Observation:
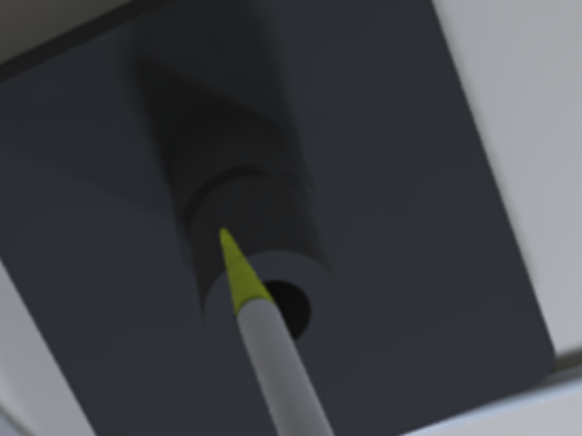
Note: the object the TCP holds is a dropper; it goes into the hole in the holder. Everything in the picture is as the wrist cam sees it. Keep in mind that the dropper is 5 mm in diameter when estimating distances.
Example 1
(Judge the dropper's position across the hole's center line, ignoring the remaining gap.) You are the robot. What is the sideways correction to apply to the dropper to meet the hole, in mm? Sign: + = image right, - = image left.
+4.1 mm

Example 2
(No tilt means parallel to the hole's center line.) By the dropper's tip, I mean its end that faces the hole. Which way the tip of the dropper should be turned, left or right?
It should be turned to the right.

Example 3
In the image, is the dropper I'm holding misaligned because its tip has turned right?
No

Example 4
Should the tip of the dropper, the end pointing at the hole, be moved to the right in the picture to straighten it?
Yes

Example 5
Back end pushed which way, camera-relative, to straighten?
Away from the camera.

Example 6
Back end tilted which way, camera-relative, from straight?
Toward the camera.

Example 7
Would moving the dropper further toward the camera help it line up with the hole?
No
